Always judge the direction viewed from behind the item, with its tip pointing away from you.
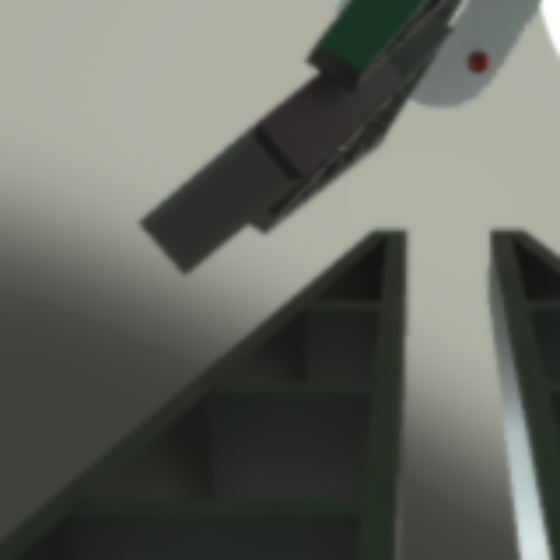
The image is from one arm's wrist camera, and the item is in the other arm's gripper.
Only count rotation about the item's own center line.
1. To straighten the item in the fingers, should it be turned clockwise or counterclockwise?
Clockwise
